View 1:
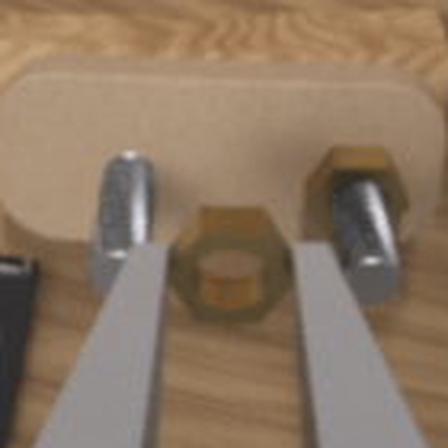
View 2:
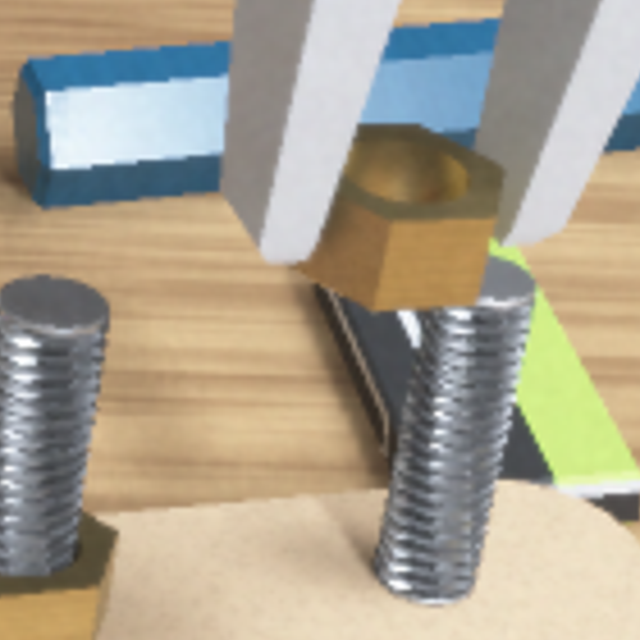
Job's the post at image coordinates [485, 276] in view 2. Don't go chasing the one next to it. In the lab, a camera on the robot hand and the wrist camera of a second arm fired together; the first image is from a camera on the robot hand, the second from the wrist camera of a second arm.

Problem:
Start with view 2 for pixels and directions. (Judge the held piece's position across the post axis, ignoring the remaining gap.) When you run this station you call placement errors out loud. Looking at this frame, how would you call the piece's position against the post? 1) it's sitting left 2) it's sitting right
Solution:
1
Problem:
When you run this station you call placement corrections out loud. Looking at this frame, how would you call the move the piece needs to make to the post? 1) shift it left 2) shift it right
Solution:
2
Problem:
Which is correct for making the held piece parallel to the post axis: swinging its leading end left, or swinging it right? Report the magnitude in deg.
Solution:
Right, 1 degree
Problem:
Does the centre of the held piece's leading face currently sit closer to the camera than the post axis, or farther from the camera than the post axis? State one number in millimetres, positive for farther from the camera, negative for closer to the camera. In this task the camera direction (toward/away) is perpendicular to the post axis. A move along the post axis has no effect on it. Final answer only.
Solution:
-16.2
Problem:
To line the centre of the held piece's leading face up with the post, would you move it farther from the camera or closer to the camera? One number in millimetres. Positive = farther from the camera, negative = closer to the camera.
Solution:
+16.2
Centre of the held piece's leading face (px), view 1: (230, 249)
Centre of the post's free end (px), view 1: (117, 277)
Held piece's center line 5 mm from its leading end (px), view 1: (230, 272)
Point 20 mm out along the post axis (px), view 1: (104, 374)
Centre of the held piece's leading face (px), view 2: (385, 260)
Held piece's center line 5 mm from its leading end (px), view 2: (400, 195)
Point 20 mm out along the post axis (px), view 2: (536, 22)
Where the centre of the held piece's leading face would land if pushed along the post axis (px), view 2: (366, 364)
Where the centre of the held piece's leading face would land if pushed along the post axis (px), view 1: (230, 214)
